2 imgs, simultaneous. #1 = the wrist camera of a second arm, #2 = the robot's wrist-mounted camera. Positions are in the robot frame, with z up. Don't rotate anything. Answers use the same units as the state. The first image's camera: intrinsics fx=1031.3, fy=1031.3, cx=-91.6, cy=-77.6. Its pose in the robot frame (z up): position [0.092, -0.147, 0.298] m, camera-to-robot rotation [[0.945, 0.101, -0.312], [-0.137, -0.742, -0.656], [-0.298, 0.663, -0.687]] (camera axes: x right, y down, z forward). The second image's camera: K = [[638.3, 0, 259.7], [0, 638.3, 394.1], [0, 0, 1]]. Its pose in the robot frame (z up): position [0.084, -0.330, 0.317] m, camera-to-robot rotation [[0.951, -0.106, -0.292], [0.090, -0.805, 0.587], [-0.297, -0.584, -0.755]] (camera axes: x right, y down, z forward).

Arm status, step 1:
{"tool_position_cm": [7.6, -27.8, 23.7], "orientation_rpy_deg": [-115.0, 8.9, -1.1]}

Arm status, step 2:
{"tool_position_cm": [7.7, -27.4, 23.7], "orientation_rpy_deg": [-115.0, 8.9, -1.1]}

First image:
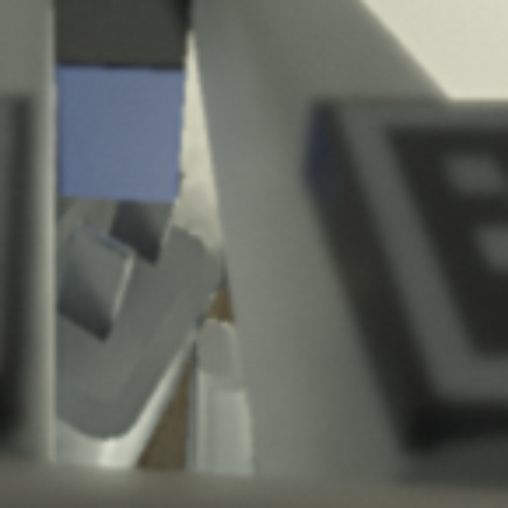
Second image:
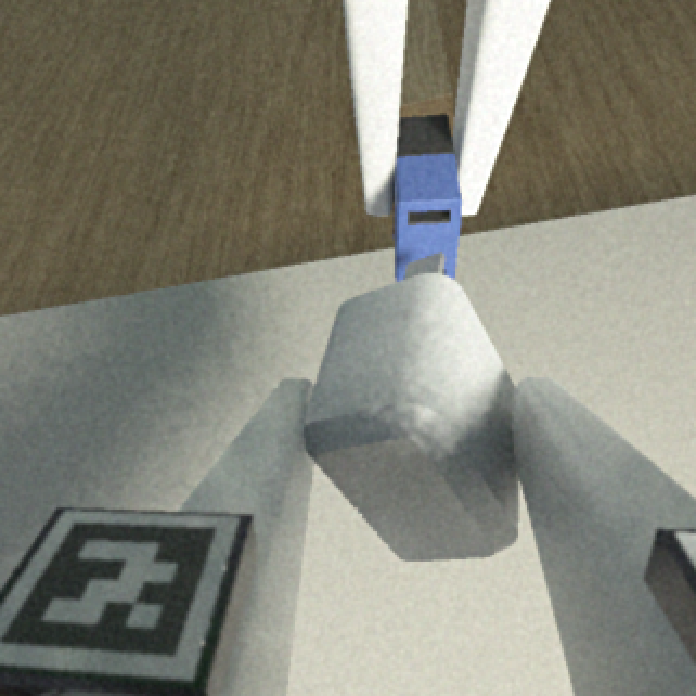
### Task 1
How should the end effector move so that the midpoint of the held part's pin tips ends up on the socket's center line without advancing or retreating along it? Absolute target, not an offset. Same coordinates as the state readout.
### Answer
[7.5, -27.4, 23.8]
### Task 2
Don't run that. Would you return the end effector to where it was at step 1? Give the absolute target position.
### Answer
[7.6, -27.8, 23.7]
